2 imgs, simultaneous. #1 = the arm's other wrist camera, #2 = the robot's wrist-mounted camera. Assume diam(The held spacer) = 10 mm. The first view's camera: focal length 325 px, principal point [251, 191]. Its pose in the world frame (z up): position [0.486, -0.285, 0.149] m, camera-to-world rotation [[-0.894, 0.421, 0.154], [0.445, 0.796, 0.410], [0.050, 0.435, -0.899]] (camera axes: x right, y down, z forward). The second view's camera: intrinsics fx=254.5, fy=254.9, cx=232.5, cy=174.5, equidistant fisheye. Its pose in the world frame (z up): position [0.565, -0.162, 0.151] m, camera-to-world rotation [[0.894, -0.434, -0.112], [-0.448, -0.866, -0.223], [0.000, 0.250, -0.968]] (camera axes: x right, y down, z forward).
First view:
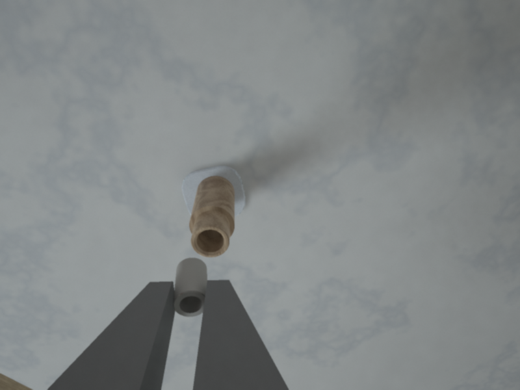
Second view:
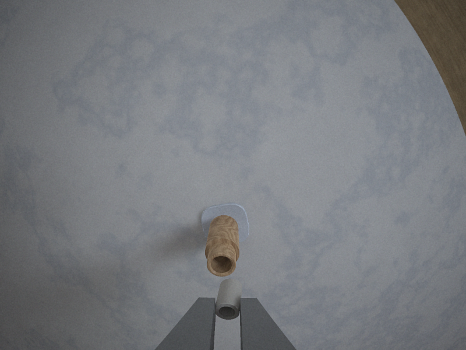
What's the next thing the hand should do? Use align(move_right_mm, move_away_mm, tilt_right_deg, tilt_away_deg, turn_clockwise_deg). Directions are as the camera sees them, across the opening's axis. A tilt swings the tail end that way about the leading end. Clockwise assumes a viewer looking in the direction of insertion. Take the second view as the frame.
align(-5.0, -0.3, 6, -1, 0)
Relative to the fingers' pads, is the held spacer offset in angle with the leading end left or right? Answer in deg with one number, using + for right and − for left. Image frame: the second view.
6
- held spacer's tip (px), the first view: [191, 270]
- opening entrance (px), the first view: [210, 242]
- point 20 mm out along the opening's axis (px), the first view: [206, 278]
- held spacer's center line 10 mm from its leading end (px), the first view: [191, 290]
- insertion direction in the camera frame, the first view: [-0.05, -0.44, 0.90]
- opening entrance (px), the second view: [221, 265]
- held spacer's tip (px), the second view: [231, 287]
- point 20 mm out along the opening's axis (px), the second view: [219, 291]
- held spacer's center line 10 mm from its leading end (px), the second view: [228, 302]
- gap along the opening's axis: 16.4 mm
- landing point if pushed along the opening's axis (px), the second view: [231, 266]
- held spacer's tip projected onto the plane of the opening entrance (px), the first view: [196, 241]
